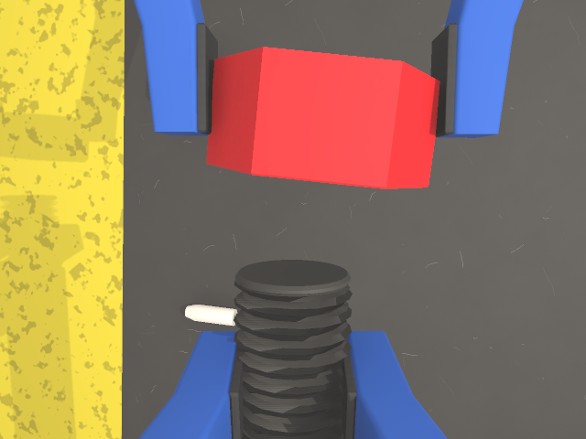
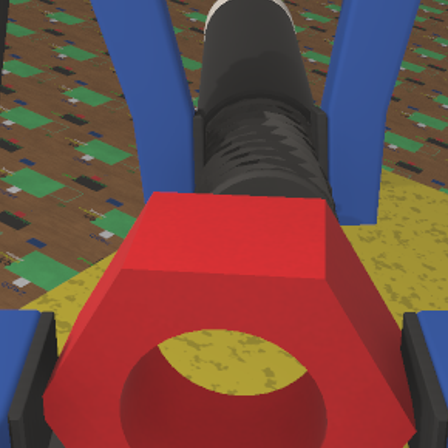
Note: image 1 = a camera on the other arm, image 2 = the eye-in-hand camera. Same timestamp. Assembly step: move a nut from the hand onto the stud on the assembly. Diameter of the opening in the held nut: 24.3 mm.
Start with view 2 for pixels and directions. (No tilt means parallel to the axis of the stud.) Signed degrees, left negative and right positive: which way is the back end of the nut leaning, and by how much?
-5.6°

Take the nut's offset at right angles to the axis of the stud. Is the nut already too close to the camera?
No

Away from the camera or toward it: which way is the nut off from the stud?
away

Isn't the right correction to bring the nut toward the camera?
Yes

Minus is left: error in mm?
-5 mm

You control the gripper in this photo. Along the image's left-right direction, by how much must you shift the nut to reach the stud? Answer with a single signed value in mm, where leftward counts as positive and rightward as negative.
-5 mm

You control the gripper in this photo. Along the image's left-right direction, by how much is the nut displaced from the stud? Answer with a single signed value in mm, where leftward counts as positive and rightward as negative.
+5 mm
